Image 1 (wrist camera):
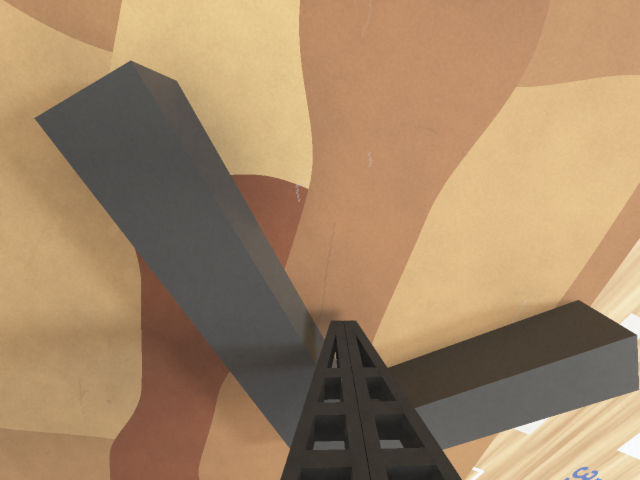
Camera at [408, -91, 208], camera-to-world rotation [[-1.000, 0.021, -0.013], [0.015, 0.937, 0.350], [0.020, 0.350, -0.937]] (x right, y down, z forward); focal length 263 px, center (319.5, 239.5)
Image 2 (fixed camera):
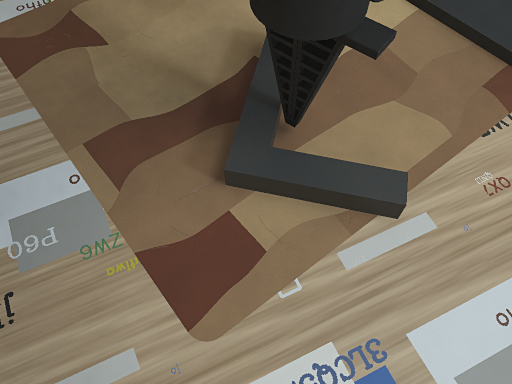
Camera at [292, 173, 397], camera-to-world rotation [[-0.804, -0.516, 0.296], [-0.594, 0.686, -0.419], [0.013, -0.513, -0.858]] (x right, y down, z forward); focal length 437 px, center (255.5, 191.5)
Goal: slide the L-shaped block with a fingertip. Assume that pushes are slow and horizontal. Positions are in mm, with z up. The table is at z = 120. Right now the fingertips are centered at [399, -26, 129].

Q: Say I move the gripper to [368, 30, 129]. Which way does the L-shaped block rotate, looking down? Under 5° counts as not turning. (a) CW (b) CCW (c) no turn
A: c

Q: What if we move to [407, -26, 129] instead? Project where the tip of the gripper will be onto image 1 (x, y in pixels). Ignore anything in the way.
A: [321, 328]

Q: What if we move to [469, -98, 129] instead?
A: [90, 117]
